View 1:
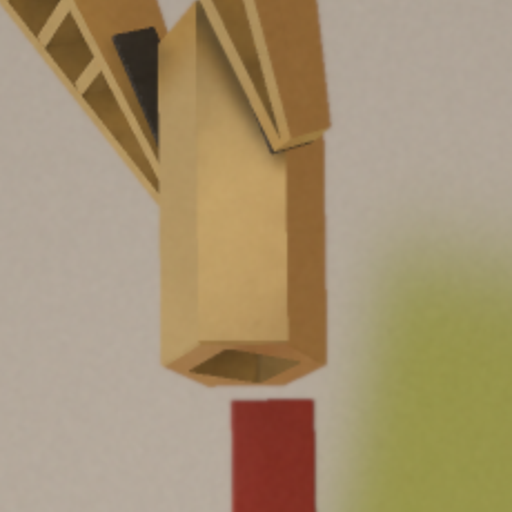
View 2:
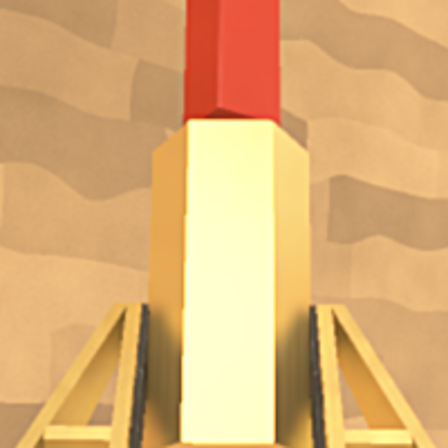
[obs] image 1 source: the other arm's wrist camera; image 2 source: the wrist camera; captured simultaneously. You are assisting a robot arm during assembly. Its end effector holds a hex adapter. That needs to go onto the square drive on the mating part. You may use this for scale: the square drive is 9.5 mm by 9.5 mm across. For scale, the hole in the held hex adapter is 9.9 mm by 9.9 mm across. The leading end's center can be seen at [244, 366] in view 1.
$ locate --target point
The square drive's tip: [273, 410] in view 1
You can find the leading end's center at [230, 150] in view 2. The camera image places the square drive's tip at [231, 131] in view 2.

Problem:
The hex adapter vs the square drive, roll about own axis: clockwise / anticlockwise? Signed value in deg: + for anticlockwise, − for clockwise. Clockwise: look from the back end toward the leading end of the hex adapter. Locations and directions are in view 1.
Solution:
31

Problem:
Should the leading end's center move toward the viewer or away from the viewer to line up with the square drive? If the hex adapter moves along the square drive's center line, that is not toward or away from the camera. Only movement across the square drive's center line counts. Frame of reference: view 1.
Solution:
Away

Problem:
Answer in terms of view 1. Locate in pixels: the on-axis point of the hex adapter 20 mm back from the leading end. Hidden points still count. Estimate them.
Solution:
[242, 195]

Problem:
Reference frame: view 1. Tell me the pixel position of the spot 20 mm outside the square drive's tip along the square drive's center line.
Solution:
[270, 241]

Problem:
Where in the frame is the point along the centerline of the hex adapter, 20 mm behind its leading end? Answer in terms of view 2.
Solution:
[229, 305]

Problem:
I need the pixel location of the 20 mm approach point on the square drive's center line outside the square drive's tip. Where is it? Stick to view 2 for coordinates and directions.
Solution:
[229, 279]

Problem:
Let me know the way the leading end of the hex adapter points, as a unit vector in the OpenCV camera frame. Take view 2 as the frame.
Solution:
[0.01, -0.95, 0.30]

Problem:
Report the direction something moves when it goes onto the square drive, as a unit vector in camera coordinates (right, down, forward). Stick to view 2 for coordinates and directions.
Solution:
[0.01, -0.95, 0.30]

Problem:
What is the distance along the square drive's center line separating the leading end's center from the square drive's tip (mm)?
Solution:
4.5

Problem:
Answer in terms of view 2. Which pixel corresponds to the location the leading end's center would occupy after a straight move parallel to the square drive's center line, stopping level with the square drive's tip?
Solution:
[231, 117]

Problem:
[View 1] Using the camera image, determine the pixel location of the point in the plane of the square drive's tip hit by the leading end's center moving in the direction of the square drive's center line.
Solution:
[244, 405]
